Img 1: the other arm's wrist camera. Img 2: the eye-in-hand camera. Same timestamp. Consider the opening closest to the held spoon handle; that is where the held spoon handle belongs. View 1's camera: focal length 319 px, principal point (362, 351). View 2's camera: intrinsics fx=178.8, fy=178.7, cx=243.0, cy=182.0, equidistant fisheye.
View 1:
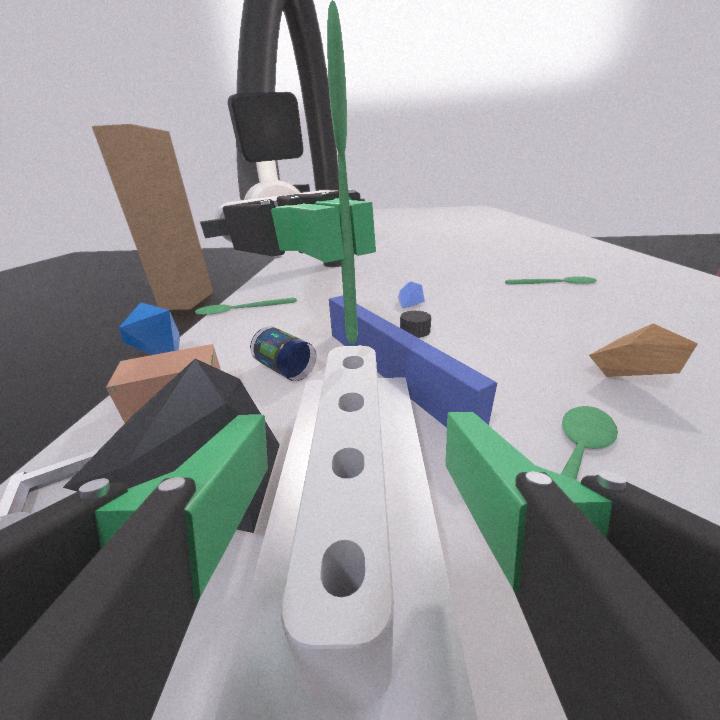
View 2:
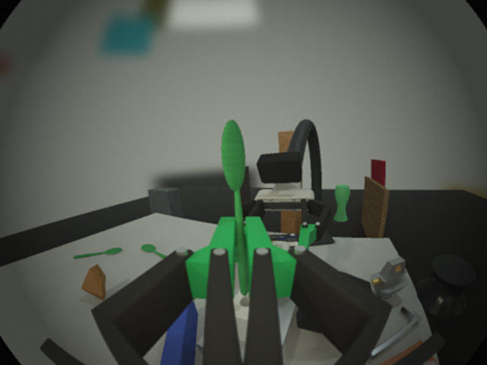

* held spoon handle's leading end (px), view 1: (352, 341)
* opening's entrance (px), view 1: (353, 362)
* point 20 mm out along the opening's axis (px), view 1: (351, 326)
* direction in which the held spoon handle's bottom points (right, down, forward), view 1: [0.04, 0.87, 0.49]
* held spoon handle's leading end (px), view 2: (245, 293)
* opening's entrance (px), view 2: (247, 301)
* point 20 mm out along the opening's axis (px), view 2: (245, 283)
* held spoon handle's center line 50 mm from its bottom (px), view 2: (240, 236)
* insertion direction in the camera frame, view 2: [0.06, 0.99, 0.14]
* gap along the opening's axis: 11 mm
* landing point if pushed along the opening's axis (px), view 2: (245, 303)
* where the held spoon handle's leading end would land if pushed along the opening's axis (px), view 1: (353, 359)

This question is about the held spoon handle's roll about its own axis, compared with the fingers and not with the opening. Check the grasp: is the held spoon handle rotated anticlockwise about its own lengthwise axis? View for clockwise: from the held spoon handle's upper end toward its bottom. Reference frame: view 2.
no

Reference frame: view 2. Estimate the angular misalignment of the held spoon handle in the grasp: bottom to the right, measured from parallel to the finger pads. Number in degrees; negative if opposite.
+3

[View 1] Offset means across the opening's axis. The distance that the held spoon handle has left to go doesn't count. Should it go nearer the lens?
Yes
